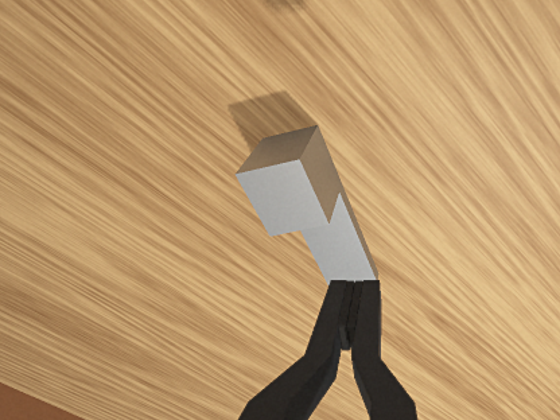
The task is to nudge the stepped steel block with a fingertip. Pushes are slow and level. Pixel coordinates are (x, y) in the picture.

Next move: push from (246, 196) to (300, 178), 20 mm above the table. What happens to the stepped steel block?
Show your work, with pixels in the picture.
In the picture, it goes mostly right.
The center of mass is at (308, 200).
The push's line passes above the center of mass.
Pushing right, above the center of mass, turns it clockwise.
Answer: It slides, and turns clockwise by about 25° (seen from above).
